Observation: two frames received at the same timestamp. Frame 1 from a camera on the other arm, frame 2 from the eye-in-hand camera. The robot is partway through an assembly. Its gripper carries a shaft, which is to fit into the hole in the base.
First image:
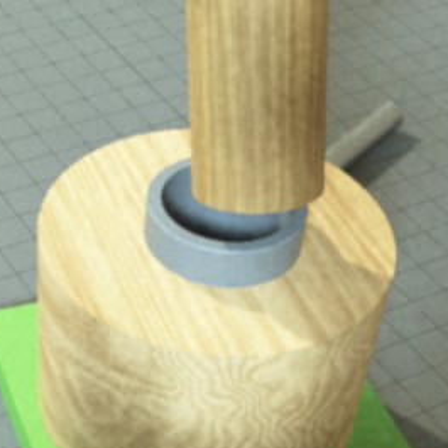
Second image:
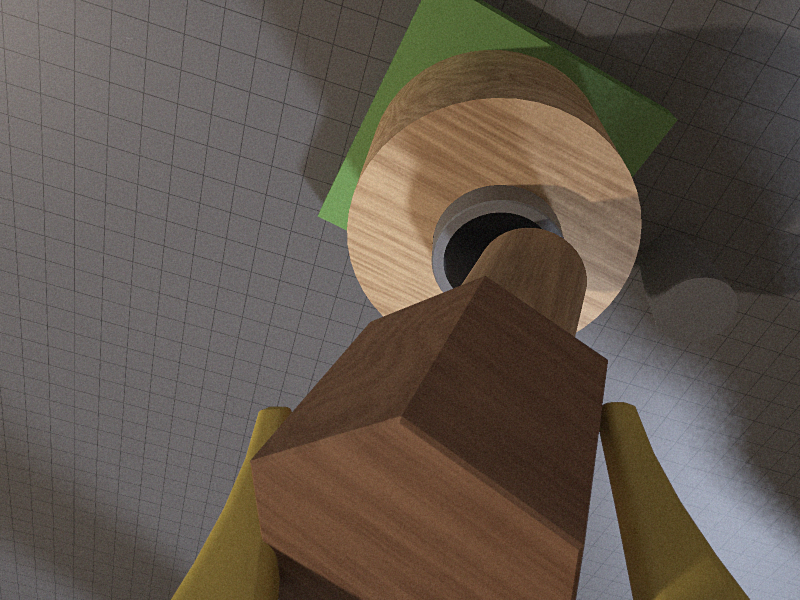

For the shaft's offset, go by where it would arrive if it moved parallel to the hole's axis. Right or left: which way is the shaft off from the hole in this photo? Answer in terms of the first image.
It's off to the right.
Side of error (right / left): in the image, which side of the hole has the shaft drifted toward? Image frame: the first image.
Right
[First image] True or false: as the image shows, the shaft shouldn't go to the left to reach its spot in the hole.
False
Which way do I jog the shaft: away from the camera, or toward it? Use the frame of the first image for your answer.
away
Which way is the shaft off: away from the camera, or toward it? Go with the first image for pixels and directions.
toward
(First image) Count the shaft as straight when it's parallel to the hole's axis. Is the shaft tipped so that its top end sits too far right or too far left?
left
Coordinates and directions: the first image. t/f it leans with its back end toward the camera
false
